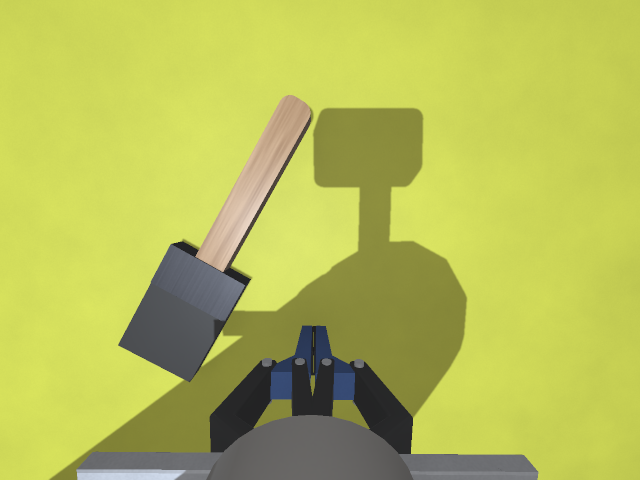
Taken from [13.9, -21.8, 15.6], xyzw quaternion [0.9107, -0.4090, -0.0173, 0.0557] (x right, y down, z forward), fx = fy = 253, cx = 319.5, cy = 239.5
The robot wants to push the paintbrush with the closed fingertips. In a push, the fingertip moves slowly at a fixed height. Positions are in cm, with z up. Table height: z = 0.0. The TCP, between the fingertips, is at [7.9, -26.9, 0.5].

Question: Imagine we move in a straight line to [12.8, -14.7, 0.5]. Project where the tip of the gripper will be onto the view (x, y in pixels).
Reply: [212, 142]

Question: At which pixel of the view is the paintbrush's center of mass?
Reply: [212, 264]

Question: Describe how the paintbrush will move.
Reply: It slides, and turns counterclockwise by about 25° (seen from above).

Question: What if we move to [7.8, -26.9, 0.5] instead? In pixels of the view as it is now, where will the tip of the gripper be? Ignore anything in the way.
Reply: [313, 336]

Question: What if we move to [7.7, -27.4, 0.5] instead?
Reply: [317, 342]
